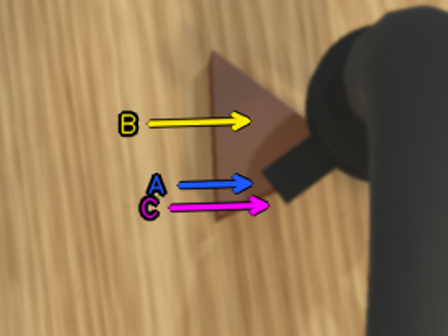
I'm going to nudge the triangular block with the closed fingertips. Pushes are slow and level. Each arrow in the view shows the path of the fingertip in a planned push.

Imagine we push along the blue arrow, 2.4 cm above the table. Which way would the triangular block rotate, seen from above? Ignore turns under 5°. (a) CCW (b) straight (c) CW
a
